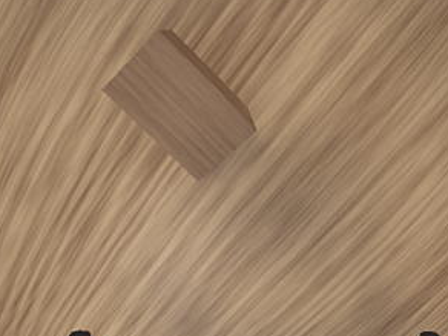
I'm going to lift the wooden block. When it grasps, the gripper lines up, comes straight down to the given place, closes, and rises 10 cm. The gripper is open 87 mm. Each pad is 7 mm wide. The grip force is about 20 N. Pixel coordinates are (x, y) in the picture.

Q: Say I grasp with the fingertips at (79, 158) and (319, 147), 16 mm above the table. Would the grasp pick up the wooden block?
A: No.
